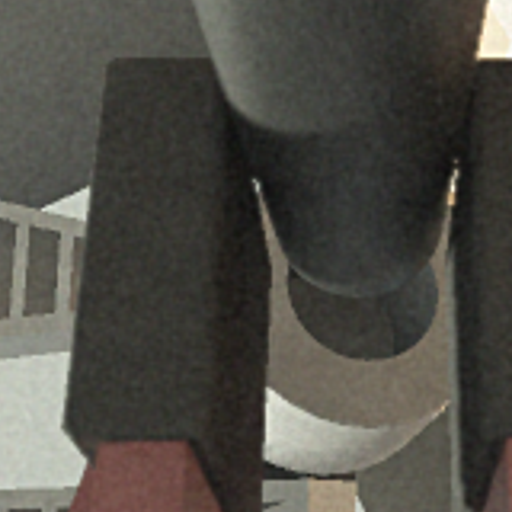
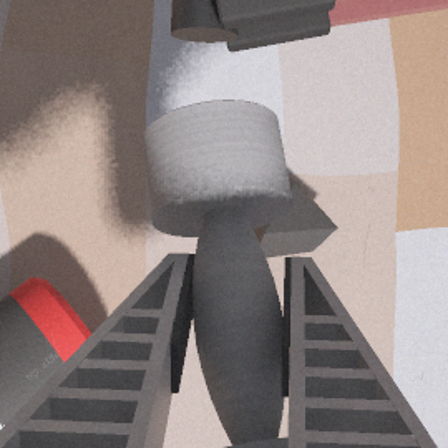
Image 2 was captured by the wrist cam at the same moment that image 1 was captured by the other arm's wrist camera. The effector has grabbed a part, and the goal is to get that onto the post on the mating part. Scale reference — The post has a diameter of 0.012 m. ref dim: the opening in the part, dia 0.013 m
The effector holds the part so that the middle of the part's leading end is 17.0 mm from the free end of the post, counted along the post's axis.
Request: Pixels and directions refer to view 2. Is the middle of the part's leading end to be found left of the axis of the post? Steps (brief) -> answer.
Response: Leading end at (210, 130), post at (204, 35)
Gap along the axis ≈ 17.0 mm
Pushed straight on, it lands at (214, 35)
Its miss has a component of 10.4 px right
Scale that way ≈ 5.59 px/mm
Offset = 10.4 / 5.59 = 1.9 mm
Answer: no

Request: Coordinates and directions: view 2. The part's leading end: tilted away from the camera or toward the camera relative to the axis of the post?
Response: away

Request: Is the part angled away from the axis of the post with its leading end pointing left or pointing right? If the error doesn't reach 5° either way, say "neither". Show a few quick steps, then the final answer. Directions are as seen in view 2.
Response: Leading end at (210, 130)
50 mm back along its center line: (253, 427)
If it were straight, that would be at (198, 429)
The difference has a component of 51.6 px right
At about 6.29 px/mm, that's 51.6 / 6.29 = 8.2 mm
Its tail end leans asin(8.2 / 50) = 9° that way, so its leading end points left
Answer: left

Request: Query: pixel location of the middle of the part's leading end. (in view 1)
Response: (363, 286)

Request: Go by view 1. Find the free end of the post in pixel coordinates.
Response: (359, 212)

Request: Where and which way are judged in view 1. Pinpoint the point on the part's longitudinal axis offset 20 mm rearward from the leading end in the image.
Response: (309, 362)

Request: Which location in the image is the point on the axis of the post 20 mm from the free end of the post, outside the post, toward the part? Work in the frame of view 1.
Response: (363, 271)

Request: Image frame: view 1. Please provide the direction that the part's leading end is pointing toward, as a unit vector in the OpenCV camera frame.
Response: [0.30, -0.44, -0.85]

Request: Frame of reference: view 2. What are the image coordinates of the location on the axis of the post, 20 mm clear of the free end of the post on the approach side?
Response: (199, 146)

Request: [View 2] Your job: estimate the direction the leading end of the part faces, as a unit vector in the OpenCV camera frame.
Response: [-0.15, -0.88, 0.46]

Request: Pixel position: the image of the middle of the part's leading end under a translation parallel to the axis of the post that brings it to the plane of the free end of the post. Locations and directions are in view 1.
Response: (360, 238)
